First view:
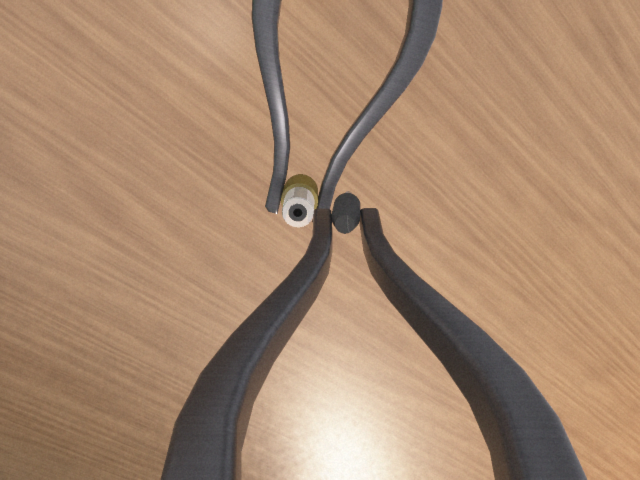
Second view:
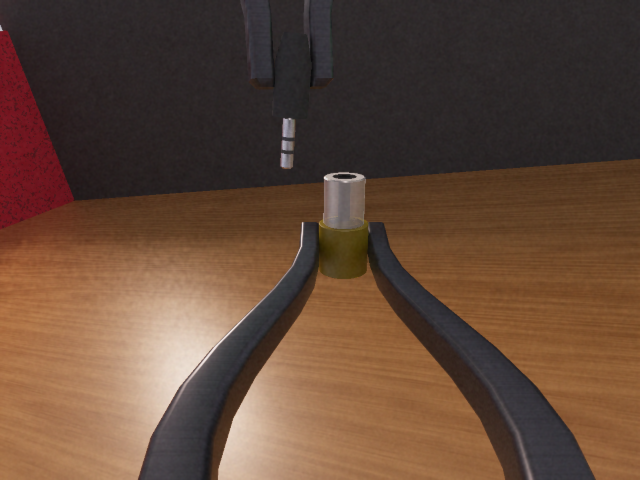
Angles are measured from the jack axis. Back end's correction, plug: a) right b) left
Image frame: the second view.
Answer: b
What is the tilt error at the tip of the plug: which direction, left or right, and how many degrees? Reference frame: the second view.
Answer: Left, 5.0°
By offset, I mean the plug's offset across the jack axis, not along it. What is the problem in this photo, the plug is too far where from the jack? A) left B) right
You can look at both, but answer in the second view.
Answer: A
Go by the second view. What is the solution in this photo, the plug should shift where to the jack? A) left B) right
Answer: B
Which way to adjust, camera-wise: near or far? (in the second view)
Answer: Far.
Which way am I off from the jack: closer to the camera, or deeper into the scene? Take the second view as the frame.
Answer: Closer to the camera.
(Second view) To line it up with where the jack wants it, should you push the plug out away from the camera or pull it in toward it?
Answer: Push out
